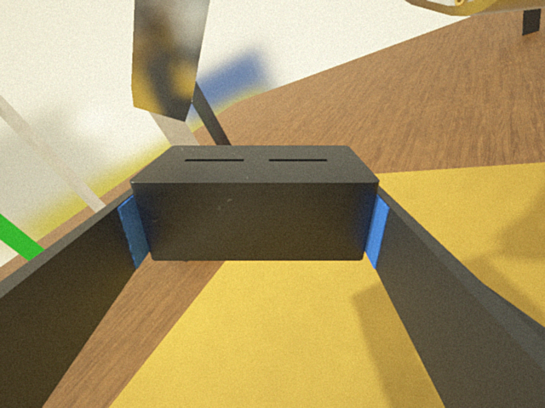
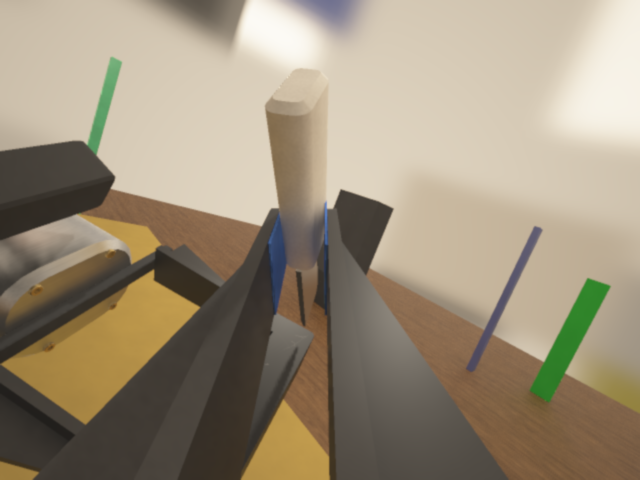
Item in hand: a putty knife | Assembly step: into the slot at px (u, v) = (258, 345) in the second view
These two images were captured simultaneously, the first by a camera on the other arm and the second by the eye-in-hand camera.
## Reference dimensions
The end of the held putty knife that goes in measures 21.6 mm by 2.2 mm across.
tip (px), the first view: [160, 114]
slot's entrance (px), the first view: [214, 160]
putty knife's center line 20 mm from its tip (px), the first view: [166, 62]
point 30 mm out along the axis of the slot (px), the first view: [204, 73]
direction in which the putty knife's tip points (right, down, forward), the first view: [-0.36, 0.73, 0.59]
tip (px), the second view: [309, 308]
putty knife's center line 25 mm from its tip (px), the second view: [308, 282]
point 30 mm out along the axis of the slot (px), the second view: [272, 302]
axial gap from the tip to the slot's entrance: 14.8 mm
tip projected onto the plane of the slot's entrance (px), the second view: [302, 327]
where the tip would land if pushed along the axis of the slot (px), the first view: [167, 150]

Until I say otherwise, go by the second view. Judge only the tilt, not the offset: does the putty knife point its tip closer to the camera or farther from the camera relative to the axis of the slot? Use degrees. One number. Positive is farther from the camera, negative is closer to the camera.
19.4

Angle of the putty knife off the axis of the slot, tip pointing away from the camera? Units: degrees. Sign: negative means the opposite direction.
19.4

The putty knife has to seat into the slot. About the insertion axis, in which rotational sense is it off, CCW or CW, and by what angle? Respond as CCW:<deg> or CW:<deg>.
CCW:9.2

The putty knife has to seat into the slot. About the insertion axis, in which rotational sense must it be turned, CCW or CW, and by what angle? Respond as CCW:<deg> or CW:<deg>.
CW:9.2

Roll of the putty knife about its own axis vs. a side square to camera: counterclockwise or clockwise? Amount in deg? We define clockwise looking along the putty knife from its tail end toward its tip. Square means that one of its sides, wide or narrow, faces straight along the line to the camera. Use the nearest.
18.8 deg clockwise

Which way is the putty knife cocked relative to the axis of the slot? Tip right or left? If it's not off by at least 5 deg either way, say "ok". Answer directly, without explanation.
right

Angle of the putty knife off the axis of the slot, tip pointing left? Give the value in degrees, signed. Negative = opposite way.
-13.5

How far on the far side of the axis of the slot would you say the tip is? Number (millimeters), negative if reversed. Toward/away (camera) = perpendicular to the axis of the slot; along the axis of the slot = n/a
19.9

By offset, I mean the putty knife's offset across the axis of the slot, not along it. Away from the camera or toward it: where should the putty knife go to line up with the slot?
Toward it

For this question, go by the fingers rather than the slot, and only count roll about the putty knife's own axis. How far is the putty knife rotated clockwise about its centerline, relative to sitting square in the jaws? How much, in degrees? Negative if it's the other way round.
14.3

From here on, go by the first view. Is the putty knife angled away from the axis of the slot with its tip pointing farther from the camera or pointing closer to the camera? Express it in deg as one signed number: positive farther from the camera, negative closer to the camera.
16.5

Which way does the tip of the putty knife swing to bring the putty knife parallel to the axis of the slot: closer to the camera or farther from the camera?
closer
